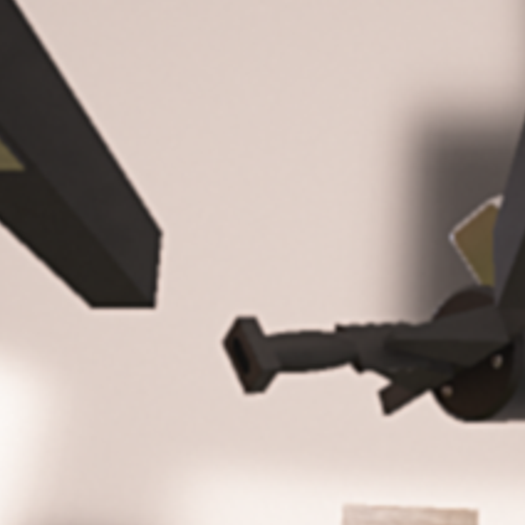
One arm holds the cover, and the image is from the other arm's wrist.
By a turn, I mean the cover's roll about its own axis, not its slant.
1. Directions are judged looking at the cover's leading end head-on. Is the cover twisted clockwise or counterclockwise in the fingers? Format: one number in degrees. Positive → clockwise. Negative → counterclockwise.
-12
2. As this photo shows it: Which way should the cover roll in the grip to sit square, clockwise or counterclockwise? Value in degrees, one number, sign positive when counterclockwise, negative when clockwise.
-12
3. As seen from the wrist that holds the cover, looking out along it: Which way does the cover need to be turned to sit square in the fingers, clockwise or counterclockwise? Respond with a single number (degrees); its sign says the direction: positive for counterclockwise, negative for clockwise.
12
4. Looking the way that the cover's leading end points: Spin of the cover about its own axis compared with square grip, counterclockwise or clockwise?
clockwise
